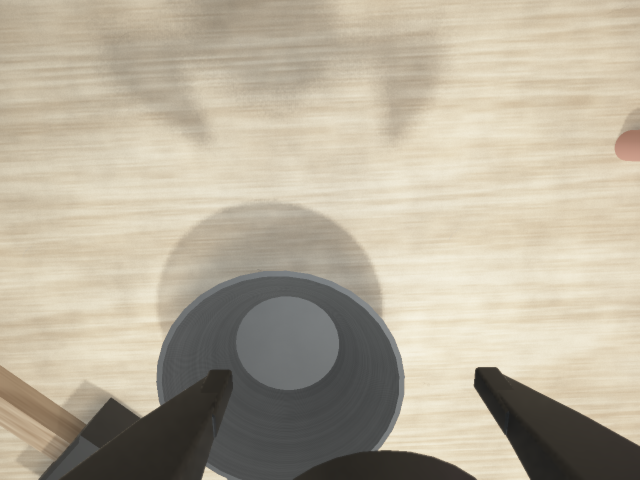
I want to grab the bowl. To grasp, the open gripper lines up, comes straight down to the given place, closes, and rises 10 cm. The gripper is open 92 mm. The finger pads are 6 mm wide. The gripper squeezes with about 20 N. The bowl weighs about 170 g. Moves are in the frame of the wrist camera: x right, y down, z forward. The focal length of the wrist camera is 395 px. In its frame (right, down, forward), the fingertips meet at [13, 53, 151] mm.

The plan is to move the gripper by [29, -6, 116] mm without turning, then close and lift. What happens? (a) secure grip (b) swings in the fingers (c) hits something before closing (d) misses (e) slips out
b

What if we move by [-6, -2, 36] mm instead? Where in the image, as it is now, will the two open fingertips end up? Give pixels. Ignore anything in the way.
[236, 348] and [430, 346]

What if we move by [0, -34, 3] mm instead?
[234, 289] and [470, 286]

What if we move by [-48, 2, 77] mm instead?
[179, 336] and [338, 334]

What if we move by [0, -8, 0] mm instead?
[232, 358] and [473, 356]
